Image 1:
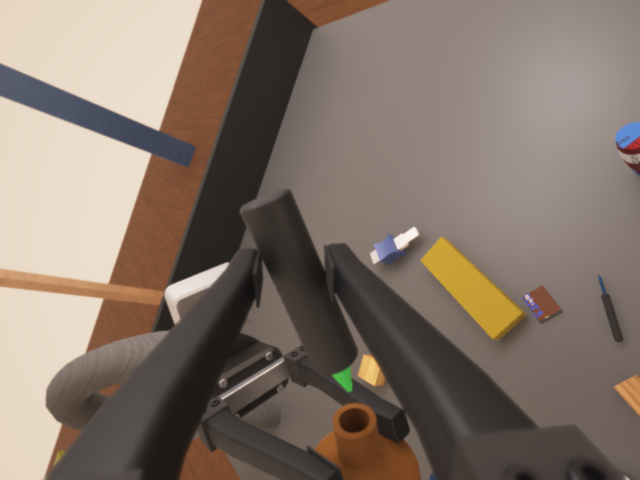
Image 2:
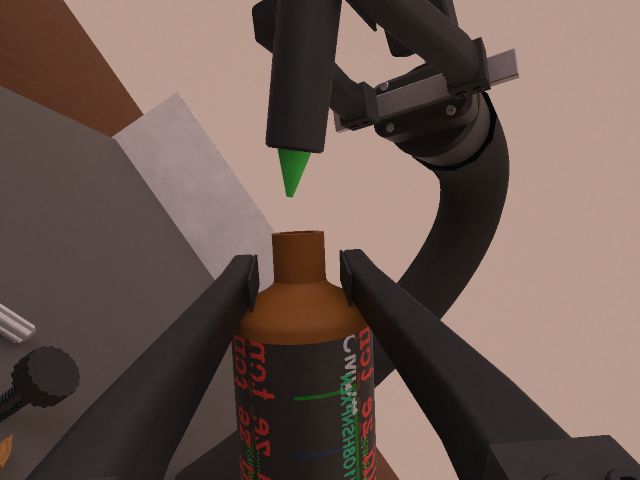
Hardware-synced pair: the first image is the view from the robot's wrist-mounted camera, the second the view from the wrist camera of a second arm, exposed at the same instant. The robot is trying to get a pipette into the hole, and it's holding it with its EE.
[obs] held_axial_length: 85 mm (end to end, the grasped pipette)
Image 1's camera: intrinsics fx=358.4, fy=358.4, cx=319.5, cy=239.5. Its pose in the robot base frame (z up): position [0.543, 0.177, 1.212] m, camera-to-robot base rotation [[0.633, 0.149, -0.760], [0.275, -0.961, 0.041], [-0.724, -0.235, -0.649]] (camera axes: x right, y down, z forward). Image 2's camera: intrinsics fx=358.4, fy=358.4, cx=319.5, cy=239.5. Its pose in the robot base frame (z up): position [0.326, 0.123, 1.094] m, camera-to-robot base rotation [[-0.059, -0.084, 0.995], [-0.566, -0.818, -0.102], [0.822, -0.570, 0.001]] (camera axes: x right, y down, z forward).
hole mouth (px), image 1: (354, 419)
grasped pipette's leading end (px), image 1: (349, 389)
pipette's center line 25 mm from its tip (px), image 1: (327, 339)
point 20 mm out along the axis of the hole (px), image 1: (347, 380)
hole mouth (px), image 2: (297, 232)
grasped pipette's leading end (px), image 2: (289, 196)
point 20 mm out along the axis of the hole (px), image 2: (295, 174)
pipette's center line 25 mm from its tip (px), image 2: (297, 119)
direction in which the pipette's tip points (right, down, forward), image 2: [-0.12, 0.96, 0.24]
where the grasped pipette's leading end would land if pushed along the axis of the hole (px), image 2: (291, 233)
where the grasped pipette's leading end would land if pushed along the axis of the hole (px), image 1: (353, 413)

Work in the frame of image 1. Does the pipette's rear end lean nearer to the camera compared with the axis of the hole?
no

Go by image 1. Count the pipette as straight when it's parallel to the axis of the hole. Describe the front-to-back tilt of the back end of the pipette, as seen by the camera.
Leaning away from the camera

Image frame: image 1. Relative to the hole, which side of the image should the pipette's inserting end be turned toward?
Left

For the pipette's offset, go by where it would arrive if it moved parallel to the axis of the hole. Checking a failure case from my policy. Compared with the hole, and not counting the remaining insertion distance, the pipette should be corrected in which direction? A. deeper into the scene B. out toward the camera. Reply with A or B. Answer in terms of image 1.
B

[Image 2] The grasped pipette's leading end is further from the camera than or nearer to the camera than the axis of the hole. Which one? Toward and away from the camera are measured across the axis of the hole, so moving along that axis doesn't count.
nearer

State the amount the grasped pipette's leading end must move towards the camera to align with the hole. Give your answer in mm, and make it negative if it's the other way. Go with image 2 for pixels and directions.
-3
